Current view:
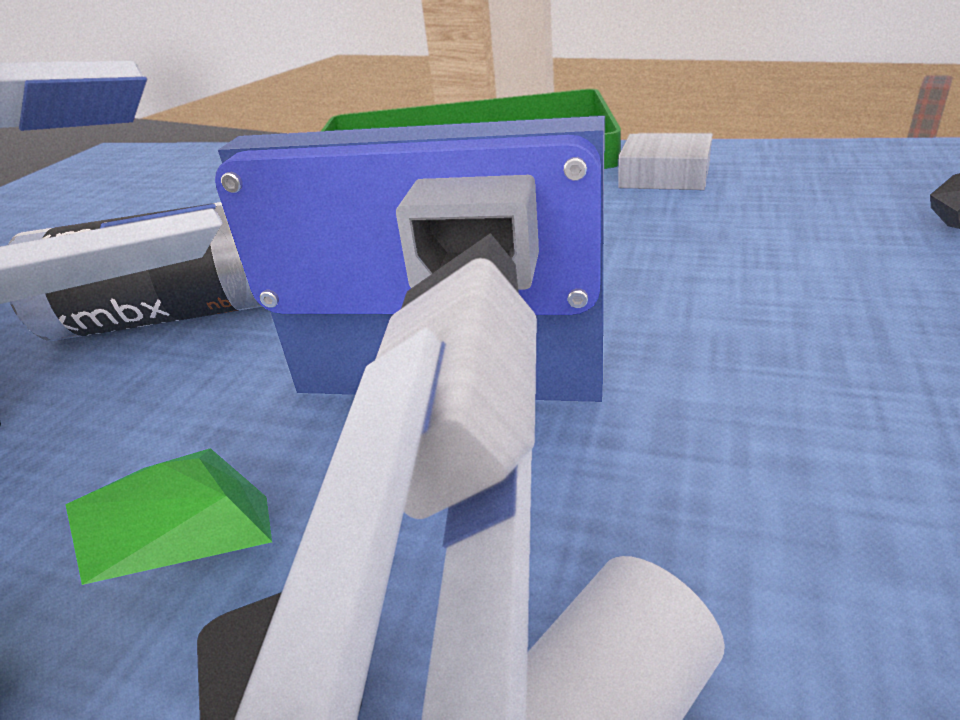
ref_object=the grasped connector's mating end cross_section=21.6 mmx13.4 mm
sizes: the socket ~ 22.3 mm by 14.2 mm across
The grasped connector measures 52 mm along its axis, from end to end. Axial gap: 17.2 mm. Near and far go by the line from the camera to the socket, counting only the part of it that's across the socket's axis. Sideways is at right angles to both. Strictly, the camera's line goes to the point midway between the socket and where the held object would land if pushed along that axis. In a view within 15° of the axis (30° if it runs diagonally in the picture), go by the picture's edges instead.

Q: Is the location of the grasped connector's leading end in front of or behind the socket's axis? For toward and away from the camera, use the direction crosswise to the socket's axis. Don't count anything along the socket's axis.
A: In front
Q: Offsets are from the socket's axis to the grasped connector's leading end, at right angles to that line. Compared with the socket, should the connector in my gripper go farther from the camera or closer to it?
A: It should go farther from the camera.
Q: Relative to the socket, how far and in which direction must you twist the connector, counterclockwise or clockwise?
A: Twist it 32° clockwise.
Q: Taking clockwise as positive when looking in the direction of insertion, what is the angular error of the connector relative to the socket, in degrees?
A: -32°
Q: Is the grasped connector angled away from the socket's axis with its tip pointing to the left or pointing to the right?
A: Left
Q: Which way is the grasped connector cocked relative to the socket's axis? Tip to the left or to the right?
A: Left
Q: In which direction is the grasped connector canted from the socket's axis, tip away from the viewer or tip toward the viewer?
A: Away
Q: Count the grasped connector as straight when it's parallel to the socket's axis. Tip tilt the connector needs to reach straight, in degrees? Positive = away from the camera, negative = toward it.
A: -2°
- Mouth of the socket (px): (464, 248)
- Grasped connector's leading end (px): (468, 286)
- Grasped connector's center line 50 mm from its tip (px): (435, 461)
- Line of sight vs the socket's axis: 28 deg
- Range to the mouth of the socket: 15.0 cm
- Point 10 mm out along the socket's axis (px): (455, 269)
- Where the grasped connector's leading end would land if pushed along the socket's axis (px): (483, 249)
